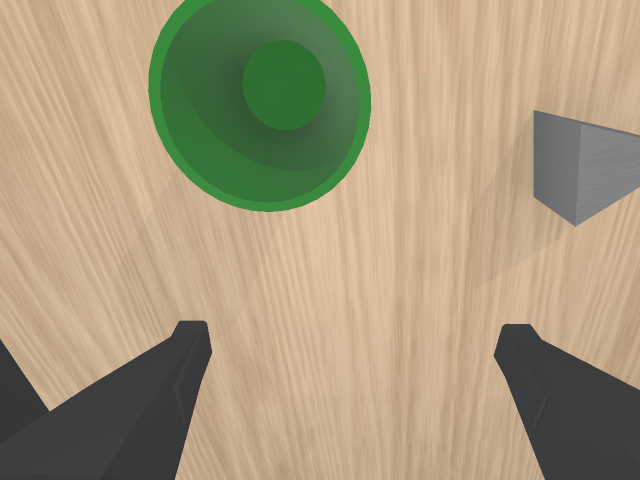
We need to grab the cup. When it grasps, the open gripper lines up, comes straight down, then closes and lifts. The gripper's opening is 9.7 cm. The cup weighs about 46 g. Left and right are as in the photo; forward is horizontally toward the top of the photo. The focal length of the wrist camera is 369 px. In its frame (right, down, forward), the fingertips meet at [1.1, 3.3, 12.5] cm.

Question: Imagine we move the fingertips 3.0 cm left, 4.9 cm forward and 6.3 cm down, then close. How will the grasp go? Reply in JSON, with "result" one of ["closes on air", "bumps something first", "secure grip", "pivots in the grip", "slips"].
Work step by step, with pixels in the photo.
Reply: Open fingertips: [166, 148] and [391, 149]
Their height above the table: 3.3 cm
Way in: clear.
The fingers overlap it by 4.3 cm from their tips.
Width at the pads: 6.2 cm
Once gripped, the pads press on it about 10° from head-on.
Weight: about 46 g
Center of mass: [276, 95], 2.3 cm horizontally from the middle of where it's gripped
The pads can hold that.
Answer: {"result": "secure grip"}

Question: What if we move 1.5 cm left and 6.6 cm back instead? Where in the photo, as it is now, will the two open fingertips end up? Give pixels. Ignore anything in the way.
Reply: [196, 456] and [426, 459]

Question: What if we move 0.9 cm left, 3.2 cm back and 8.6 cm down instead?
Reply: [242, 276] and [408, 277]

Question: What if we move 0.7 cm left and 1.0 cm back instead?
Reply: [194, 359] and [470, 362]

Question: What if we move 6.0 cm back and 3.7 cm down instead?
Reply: [246, 377] and [440, 380]
